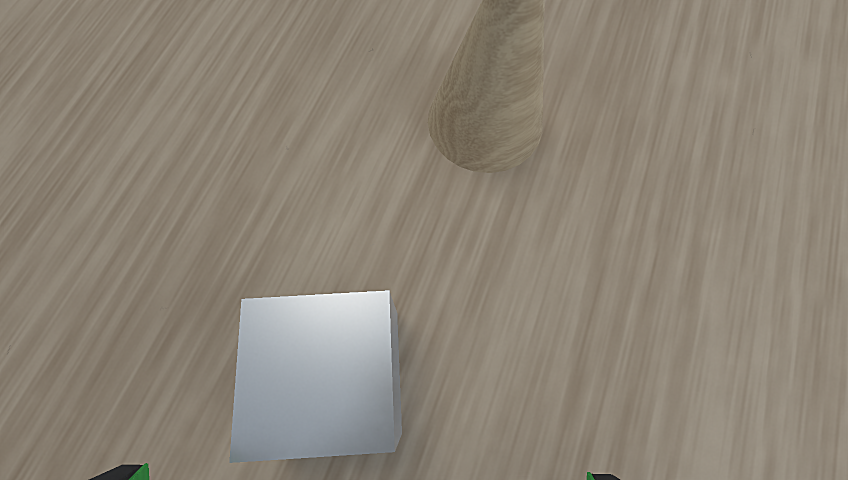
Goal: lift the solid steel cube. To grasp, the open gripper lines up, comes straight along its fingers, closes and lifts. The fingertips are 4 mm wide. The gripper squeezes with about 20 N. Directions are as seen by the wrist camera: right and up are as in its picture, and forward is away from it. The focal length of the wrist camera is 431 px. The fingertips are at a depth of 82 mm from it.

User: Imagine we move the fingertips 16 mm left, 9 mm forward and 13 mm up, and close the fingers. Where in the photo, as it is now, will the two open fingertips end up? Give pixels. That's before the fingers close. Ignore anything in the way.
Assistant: (101, 390) and (496, 398)

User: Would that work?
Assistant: No.
